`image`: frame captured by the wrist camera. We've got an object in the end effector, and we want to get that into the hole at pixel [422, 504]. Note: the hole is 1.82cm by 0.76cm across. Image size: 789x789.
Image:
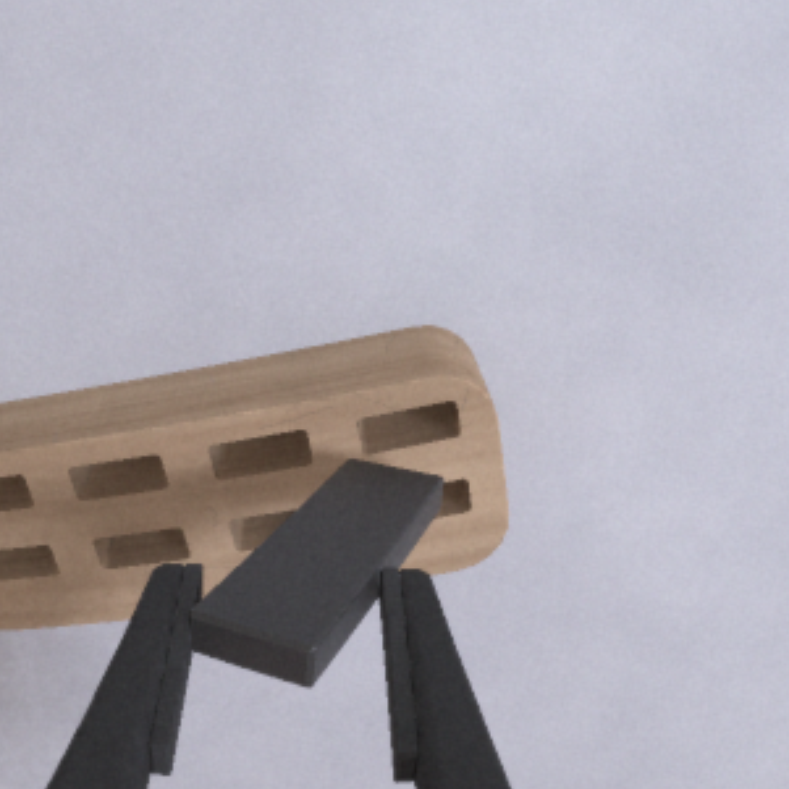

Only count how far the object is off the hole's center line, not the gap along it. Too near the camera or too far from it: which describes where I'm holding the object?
Too near the camera.
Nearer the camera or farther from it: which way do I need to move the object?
Farther from it.
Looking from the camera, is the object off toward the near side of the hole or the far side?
Near side
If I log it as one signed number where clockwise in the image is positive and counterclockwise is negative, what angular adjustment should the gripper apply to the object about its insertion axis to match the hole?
-13°
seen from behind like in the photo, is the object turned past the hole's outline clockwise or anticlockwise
clockwise
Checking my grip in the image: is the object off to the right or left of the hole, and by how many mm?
Left, 4.0 mm
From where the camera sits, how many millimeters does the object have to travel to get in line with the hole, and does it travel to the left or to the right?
4.0 mm, to the right
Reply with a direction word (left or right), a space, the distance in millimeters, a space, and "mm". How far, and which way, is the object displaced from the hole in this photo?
left 4.0 mm
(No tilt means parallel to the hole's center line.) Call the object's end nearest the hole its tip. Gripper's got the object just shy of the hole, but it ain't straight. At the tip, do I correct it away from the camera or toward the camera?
Toward
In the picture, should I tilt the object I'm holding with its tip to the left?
Yes
